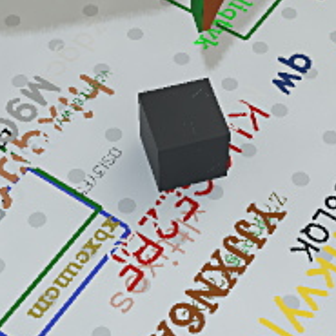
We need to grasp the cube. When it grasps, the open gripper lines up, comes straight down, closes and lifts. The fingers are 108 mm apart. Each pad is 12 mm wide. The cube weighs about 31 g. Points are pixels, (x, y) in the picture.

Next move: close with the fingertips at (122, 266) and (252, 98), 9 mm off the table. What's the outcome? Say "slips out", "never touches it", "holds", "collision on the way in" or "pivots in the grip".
slips out
